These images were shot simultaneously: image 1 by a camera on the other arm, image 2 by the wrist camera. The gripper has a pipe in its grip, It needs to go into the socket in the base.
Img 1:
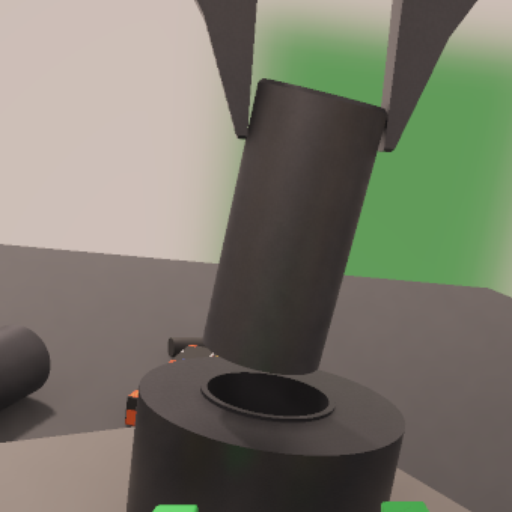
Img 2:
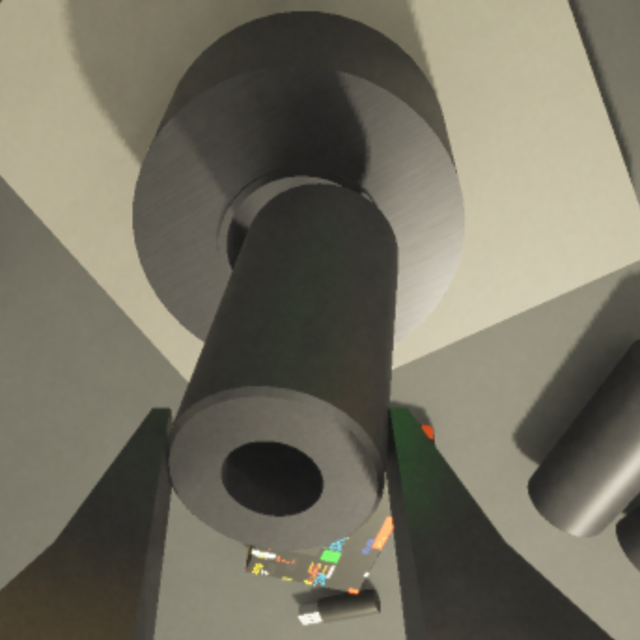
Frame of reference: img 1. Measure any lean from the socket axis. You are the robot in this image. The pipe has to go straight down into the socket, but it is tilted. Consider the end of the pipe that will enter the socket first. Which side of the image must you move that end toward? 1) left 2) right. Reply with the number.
2
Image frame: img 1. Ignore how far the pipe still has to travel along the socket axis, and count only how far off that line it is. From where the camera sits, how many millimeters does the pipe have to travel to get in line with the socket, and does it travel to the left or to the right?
4 mm, to the right
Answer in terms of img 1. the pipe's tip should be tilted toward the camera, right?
yes
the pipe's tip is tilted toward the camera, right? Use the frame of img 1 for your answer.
no
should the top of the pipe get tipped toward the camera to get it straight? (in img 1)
no
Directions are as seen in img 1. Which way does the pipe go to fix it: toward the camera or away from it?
Away from the camera, 7 mm.
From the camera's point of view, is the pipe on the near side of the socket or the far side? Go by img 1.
The near side.
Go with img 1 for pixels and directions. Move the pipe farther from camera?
Yes
